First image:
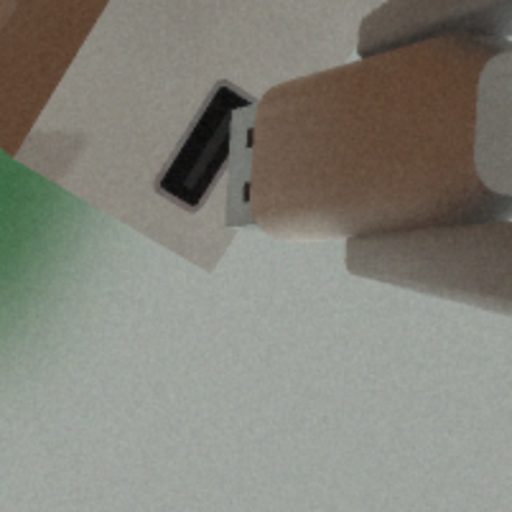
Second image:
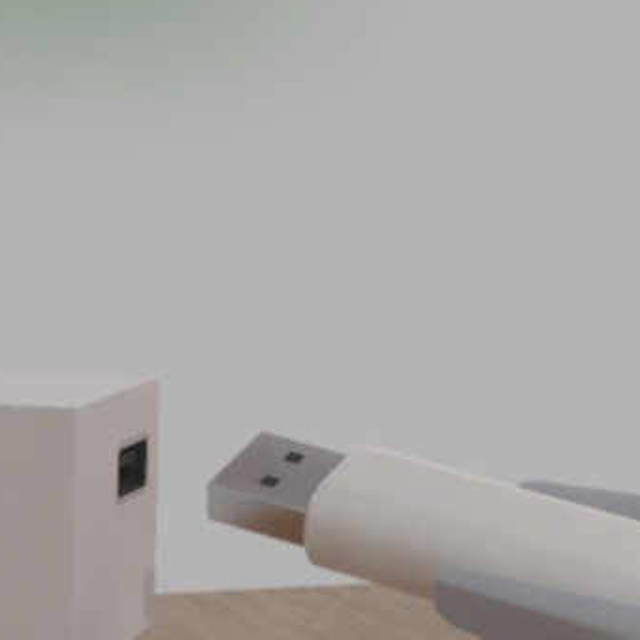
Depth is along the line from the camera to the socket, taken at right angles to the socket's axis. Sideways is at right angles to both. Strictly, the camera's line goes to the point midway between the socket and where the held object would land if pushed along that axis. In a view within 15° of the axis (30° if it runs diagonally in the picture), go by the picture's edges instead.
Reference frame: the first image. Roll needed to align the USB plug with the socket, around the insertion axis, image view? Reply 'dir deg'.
cw 24.4
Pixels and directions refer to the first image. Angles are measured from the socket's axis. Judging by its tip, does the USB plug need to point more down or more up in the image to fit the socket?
up
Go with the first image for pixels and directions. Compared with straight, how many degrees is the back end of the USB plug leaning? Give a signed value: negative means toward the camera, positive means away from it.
-10.9°
